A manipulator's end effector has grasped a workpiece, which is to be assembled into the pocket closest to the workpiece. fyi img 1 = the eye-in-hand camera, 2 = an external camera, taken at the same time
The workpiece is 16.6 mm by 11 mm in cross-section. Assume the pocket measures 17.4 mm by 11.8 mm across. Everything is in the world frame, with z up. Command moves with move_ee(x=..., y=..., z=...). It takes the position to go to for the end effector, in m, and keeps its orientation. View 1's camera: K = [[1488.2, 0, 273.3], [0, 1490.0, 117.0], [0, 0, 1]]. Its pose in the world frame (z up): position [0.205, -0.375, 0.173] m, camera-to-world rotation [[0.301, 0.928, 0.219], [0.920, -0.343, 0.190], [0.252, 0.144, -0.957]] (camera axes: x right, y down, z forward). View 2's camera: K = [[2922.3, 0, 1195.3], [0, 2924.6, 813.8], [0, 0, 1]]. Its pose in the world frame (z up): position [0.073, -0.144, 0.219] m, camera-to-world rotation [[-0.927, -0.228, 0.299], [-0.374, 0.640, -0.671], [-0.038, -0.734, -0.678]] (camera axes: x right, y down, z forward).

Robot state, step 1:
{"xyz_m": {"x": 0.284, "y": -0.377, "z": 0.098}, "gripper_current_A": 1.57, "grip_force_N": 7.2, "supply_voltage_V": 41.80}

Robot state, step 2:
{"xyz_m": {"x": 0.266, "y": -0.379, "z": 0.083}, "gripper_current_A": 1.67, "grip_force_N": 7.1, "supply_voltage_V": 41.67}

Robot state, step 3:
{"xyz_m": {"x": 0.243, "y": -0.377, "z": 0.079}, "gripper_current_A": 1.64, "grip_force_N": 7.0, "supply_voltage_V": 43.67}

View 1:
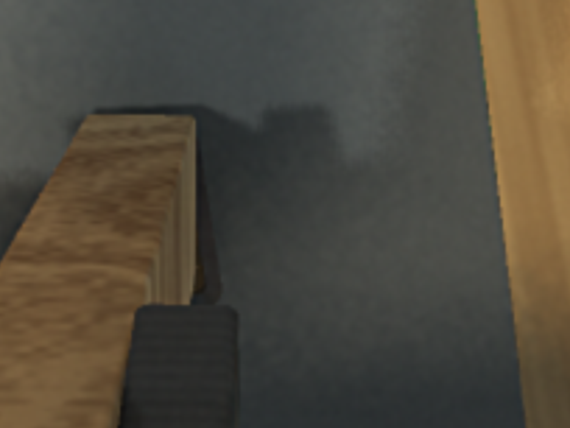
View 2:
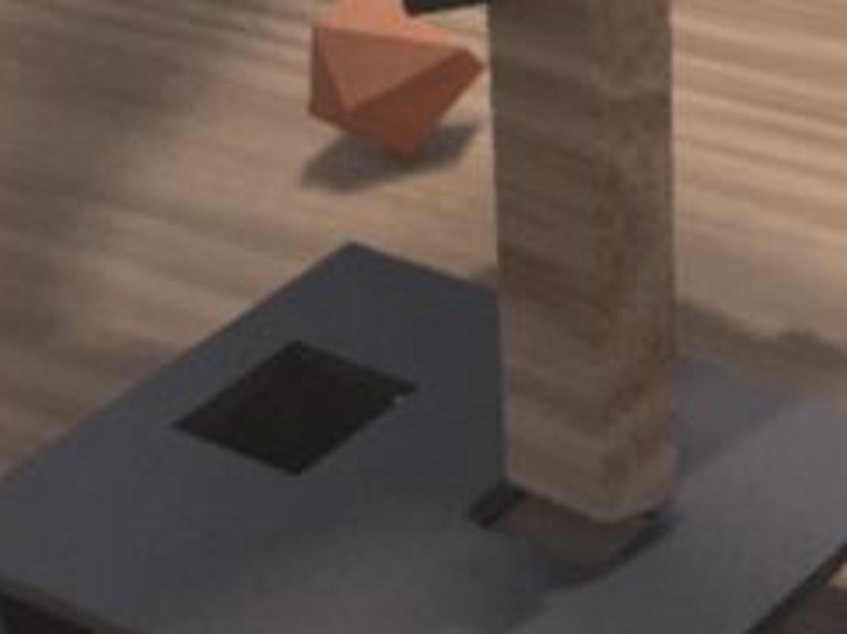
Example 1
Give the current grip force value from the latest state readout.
7.0 N

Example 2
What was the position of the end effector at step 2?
{"x": 0.266, "y": -0.379, "z": 0.083}

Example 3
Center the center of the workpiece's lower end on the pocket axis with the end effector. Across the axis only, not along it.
move_ee(x=0.248, y=-0.378, z=0.079)
